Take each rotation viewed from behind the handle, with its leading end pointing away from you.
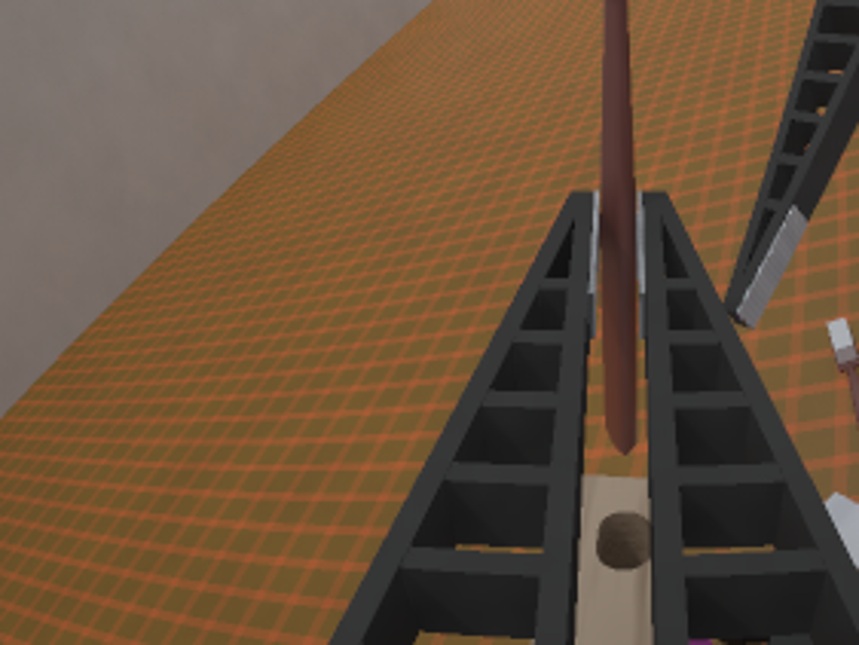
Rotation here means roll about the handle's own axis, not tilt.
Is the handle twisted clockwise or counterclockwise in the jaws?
Counterclockwise

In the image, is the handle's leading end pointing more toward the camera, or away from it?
Away
